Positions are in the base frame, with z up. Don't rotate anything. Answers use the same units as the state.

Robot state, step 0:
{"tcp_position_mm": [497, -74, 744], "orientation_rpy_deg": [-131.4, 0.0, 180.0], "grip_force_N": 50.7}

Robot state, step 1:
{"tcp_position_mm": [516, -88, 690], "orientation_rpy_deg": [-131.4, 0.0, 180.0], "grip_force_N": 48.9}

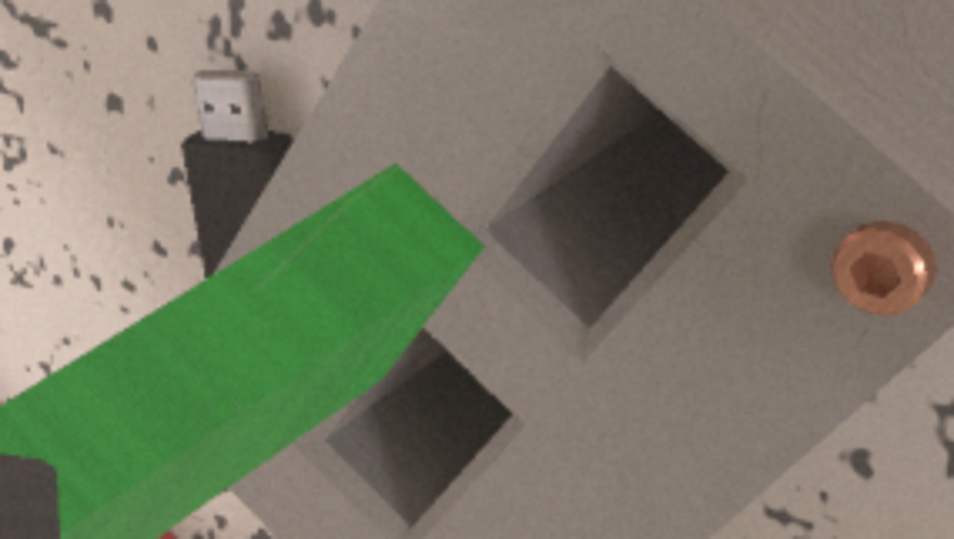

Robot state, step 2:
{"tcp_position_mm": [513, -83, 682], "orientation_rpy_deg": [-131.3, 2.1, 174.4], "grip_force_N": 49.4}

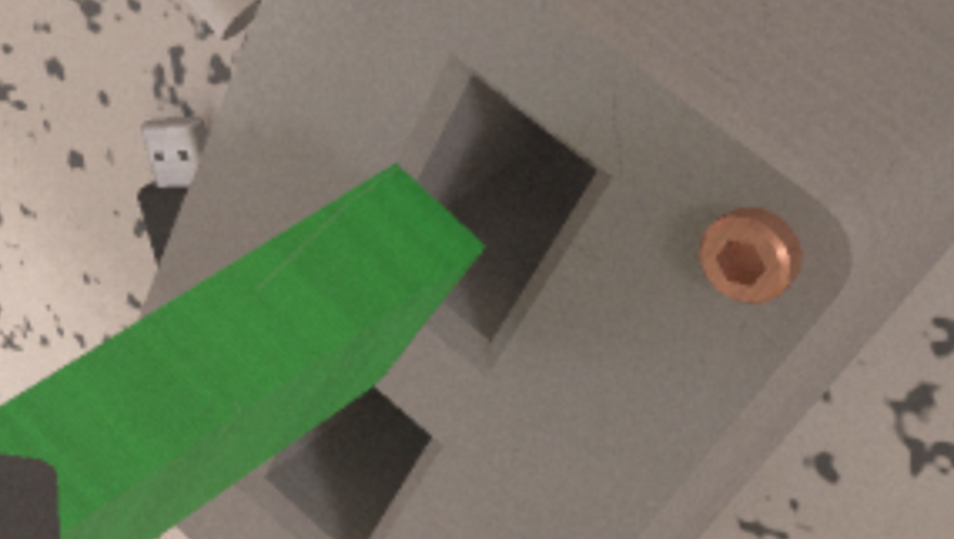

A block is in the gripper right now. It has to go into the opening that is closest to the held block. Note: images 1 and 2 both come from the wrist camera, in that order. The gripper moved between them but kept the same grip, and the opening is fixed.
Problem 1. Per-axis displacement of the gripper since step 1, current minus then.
[-3, 5, -8]
